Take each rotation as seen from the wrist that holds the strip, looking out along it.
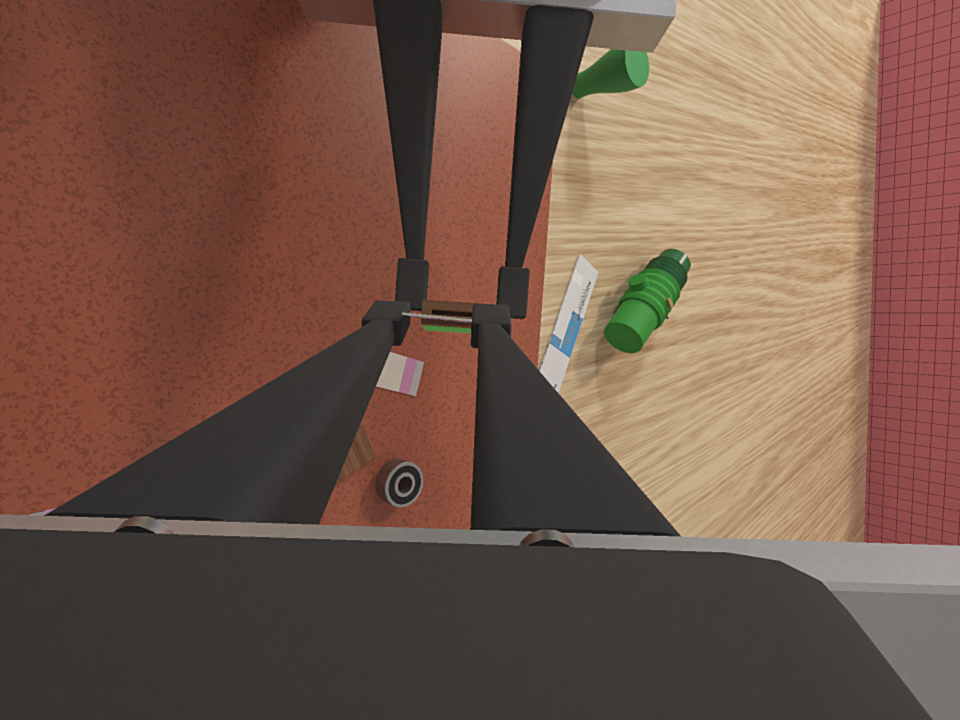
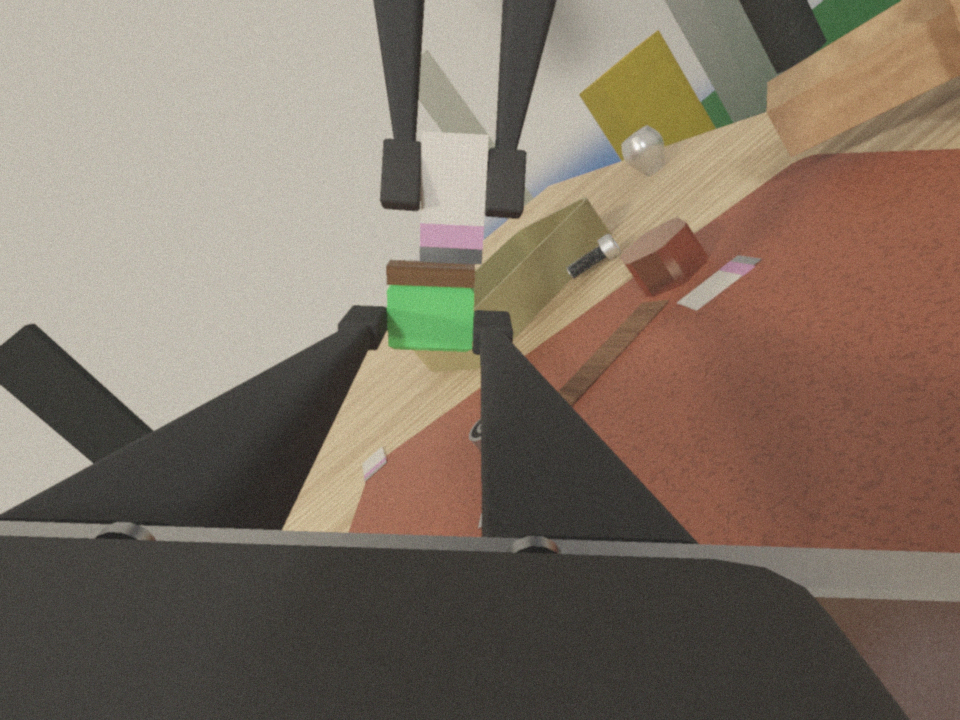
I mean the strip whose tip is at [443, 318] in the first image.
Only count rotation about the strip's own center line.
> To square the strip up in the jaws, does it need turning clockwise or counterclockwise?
Counterclockwise

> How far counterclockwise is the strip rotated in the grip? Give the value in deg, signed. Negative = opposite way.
-4
